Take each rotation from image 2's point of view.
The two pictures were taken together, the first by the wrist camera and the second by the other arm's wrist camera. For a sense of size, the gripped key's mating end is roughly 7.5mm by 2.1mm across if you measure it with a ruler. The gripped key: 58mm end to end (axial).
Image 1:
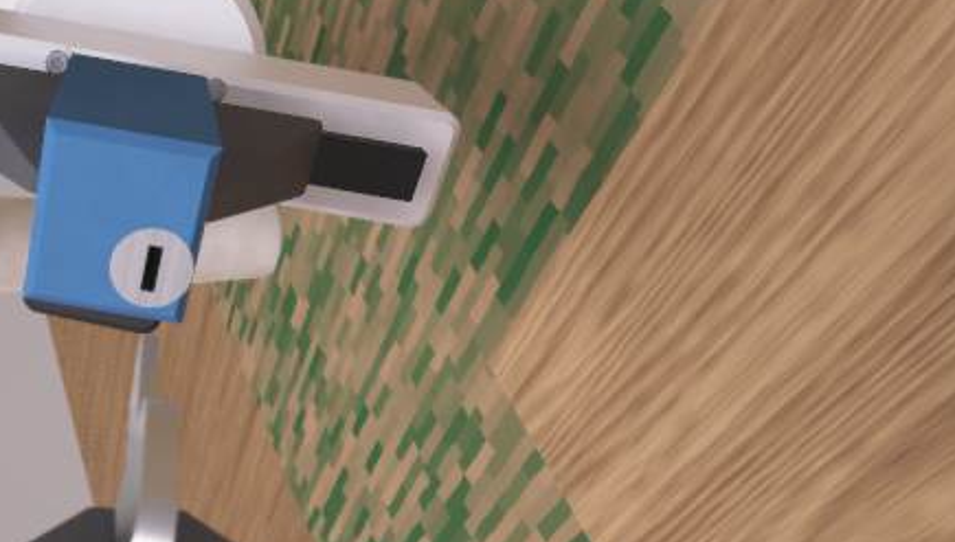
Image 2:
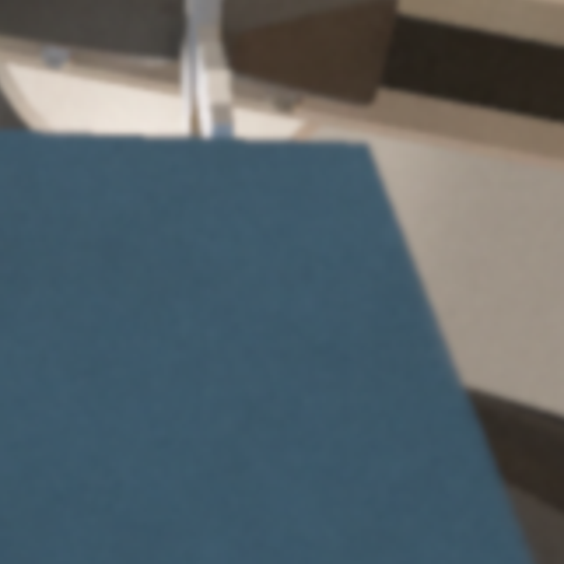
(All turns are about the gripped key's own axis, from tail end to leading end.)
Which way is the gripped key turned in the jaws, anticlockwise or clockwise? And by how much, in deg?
anticlockwise, 11°
